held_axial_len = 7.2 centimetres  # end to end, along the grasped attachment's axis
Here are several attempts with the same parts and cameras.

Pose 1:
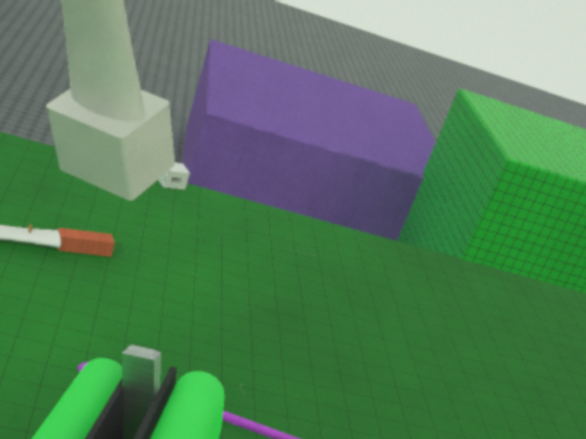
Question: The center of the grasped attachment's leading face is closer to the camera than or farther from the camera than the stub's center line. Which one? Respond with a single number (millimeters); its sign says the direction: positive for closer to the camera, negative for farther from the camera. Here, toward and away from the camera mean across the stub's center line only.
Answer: -1.8
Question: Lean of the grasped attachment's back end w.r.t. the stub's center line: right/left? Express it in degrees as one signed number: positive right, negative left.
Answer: -6
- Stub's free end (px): [141, 349]
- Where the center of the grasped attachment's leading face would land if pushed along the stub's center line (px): [119, 343]

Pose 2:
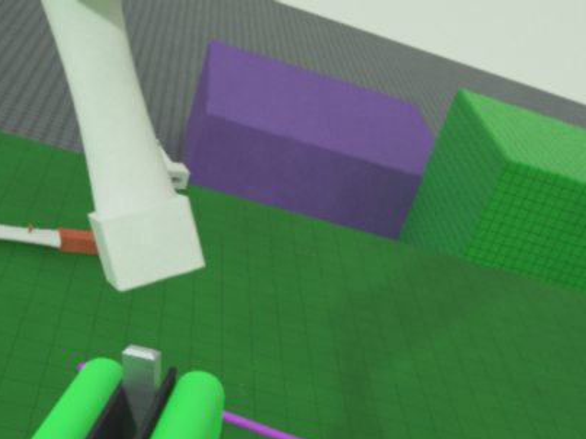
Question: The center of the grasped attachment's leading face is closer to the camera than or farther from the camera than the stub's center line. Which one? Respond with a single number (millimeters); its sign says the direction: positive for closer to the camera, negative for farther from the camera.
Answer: 0.8
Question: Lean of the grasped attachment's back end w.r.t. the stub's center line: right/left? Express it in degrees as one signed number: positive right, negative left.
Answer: -15
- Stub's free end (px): [141, 349]
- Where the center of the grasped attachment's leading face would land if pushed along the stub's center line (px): [154, 351]

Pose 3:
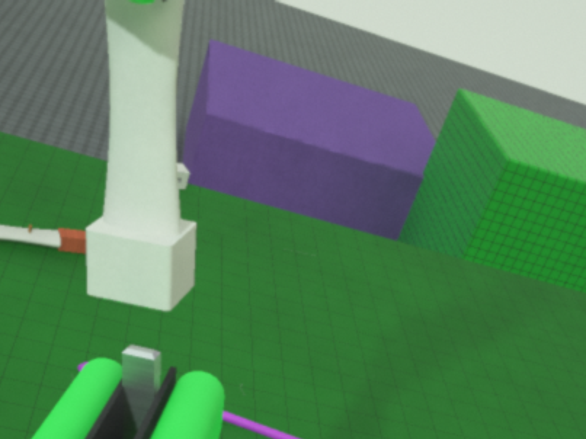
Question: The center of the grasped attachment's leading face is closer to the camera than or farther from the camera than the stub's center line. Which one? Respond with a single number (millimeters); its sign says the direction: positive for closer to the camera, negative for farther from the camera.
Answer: 0.0
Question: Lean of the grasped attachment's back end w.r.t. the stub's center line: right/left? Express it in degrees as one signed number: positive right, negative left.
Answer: 0
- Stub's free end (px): [141, 349]
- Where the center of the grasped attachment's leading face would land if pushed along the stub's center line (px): [141, 349]

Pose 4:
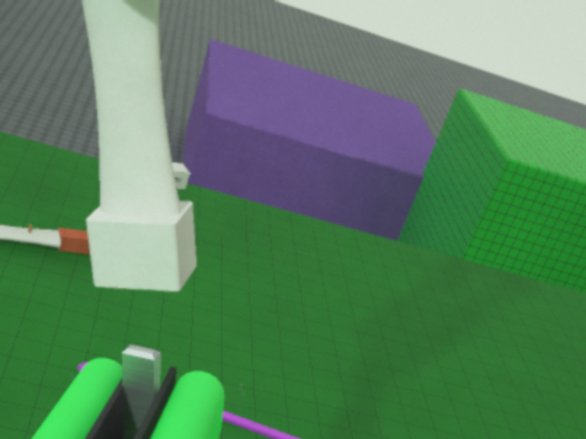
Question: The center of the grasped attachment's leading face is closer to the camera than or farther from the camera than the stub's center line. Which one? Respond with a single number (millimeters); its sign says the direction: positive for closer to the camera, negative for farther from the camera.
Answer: -1.4
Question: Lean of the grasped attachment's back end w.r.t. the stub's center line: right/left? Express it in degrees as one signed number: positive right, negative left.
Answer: -5
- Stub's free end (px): [141, 349]
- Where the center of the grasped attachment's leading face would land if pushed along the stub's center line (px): [146, 344]

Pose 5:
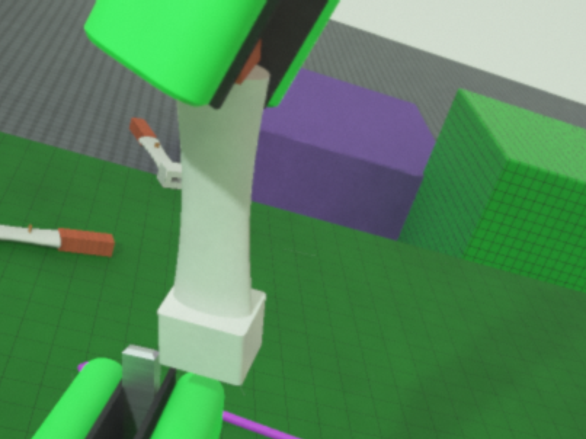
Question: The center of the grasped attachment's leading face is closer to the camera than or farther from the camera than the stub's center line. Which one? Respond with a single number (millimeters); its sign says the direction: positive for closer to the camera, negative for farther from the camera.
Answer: 4.0
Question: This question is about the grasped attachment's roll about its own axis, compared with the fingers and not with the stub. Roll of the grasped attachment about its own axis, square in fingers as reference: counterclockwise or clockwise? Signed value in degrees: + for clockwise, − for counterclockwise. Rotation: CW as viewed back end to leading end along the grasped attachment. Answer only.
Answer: -2
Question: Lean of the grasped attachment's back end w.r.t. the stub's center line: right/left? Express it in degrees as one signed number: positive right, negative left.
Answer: -1
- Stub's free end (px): [141, 349]
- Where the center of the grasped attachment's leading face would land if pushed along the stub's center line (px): [210, 363]

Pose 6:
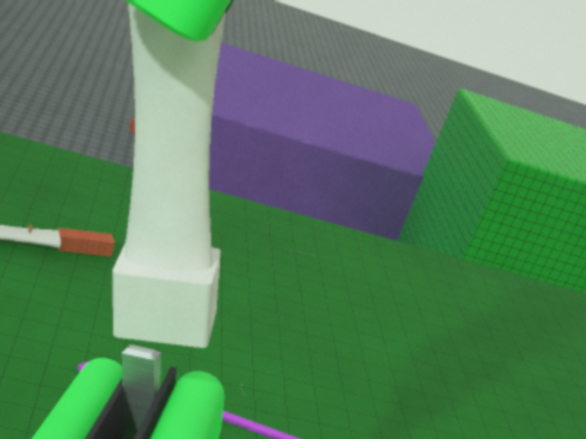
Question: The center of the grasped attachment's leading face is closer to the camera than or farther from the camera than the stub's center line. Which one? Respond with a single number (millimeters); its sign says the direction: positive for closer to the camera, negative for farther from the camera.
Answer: 9.5
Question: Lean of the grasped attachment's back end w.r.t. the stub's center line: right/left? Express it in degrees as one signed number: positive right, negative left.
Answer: 1
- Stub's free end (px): [141, 349]
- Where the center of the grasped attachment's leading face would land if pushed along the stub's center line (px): [165, 380]

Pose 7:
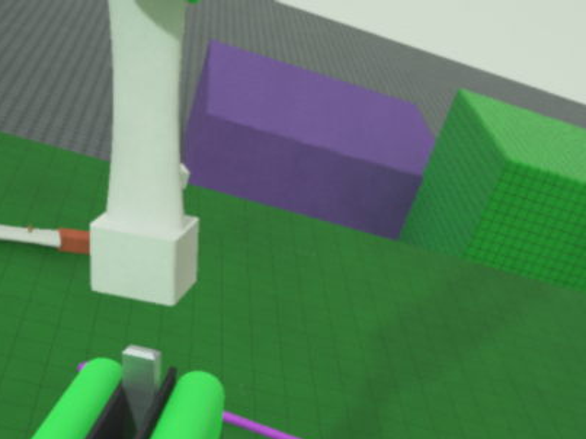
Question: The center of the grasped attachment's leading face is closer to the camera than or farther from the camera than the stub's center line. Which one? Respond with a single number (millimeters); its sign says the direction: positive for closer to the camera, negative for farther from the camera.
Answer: -1.2
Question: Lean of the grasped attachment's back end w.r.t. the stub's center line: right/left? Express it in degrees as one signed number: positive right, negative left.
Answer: 0
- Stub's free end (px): [141, 349]
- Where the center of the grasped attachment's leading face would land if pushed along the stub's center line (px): [144, 345]
